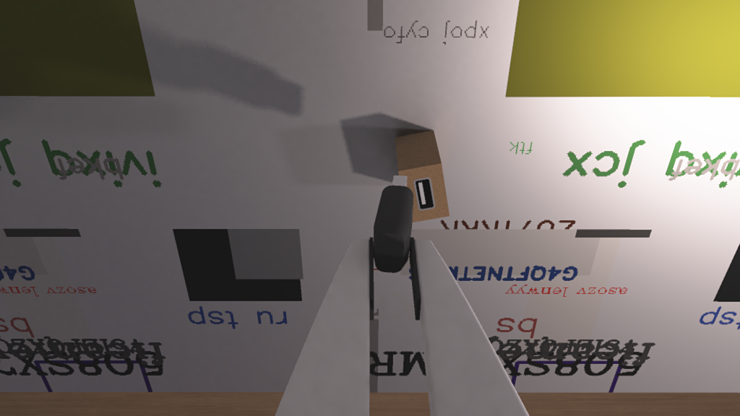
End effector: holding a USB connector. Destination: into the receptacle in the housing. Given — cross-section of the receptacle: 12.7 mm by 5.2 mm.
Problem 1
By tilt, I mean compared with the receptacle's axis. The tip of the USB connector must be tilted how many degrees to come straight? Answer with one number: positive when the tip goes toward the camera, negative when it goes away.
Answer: +7°

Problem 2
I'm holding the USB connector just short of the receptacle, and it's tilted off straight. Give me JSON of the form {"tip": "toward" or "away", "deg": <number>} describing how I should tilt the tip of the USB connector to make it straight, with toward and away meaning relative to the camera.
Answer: {"tip": "toward", "deg": 7}

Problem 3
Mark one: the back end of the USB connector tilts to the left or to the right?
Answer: left

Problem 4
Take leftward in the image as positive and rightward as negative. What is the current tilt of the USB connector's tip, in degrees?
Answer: -6°

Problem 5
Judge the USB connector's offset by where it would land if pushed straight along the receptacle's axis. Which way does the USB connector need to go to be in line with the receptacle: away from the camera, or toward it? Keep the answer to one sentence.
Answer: It needs to go away from the camera.

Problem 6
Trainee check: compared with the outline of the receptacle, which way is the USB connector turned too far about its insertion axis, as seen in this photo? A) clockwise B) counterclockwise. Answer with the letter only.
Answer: A

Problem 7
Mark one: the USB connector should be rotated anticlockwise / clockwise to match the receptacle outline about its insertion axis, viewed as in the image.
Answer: anticlockwise

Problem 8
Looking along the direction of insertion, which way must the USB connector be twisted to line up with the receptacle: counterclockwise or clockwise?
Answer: counterclockwise

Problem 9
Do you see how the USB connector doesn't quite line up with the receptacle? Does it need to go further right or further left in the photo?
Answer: It needs to go further right.

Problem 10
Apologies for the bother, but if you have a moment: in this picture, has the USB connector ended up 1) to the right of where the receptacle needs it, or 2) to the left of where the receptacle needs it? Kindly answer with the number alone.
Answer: 2

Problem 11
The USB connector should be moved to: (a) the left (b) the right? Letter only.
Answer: b
